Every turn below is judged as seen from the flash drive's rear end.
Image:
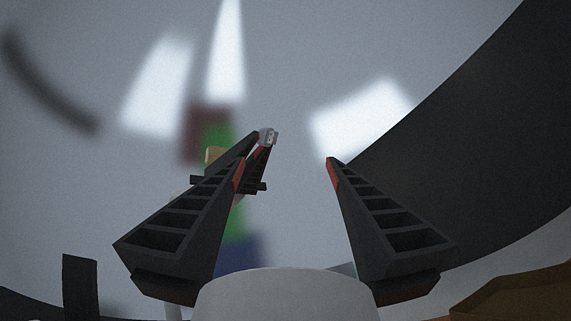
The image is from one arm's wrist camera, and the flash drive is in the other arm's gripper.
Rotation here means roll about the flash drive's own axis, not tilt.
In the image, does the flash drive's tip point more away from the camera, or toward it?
Toward
